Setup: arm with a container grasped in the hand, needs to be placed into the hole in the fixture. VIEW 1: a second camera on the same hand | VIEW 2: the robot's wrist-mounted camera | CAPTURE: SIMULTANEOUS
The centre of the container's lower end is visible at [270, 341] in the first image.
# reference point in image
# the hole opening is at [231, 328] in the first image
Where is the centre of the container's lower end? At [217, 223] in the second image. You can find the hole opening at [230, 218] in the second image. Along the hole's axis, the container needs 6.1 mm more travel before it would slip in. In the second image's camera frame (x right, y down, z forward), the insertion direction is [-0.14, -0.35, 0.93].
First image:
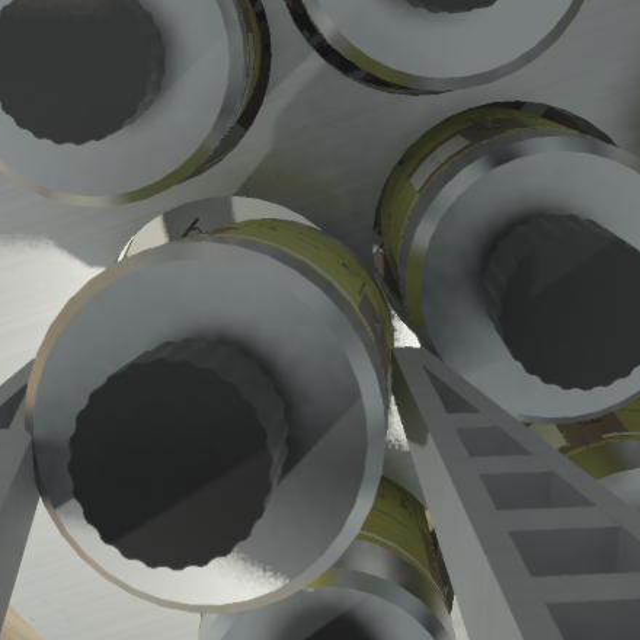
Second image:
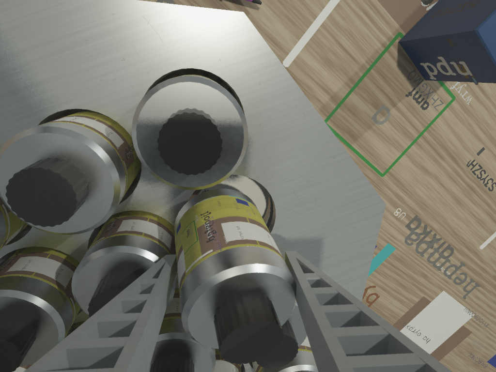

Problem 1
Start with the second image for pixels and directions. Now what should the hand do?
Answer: Tilt the container's back end 5.6 degrees left and 9.5 degrees to the near side, pivoting on its leading end. Shift the container 7 mm right. Then guide it straight in.

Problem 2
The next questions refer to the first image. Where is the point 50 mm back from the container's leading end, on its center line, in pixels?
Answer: [208, 416]

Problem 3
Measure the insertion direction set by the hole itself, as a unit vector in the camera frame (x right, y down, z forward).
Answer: [0.03, -0.13, 0.99]

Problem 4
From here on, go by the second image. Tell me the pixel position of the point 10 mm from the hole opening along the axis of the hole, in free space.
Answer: [232, 226]

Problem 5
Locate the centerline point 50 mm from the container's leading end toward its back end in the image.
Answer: [239, 299]

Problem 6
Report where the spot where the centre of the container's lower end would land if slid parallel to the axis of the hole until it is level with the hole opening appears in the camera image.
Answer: [217, 218]

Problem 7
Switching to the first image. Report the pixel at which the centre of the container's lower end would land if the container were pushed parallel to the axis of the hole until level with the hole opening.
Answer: [271, 330]

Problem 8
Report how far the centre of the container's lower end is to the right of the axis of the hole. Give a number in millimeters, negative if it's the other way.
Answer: 7

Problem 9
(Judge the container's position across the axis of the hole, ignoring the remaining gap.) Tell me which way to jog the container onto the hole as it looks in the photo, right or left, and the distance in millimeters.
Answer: Left, 7 millimeters
